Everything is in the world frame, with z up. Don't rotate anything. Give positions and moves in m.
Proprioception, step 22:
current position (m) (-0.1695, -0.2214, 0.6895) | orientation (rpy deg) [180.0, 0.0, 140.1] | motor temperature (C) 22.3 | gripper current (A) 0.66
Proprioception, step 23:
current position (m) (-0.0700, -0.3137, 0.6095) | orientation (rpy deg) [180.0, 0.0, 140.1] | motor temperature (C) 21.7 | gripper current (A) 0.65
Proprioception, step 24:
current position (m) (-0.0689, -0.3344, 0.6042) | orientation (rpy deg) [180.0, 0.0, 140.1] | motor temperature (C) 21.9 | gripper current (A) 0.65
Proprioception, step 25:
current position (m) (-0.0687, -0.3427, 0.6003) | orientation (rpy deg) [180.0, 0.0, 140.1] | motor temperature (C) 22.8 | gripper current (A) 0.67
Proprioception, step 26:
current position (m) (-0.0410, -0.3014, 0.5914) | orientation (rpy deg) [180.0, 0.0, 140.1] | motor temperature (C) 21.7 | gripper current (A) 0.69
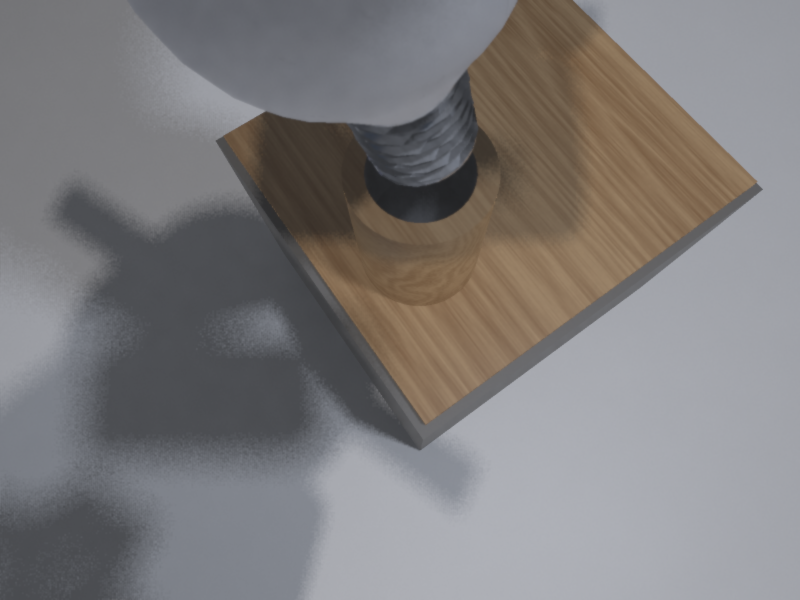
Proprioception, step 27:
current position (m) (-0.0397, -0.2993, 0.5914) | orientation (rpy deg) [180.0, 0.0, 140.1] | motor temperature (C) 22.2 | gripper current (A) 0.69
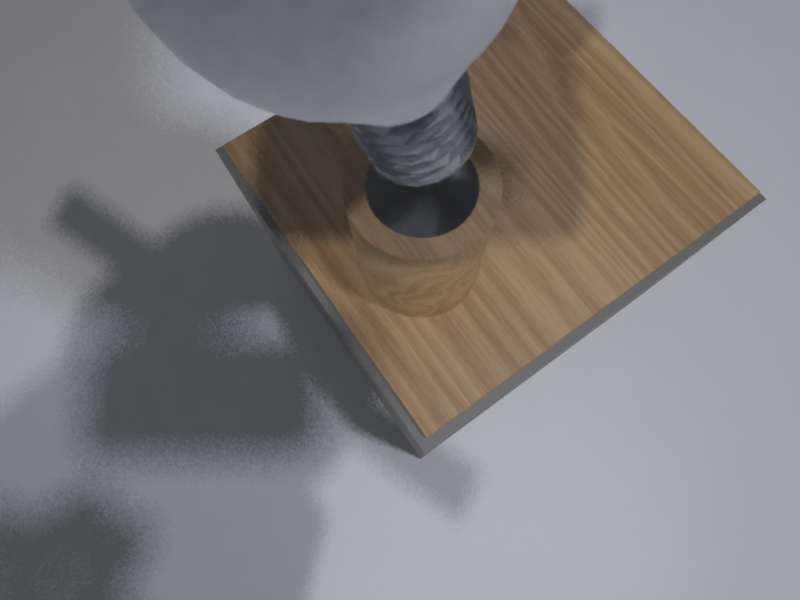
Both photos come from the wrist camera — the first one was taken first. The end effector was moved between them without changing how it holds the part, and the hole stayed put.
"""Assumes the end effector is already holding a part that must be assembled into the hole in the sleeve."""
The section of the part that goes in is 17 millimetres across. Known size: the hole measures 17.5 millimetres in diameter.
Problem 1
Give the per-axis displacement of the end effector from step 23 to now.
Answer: (0.0303, 0.0144, -0.0181)
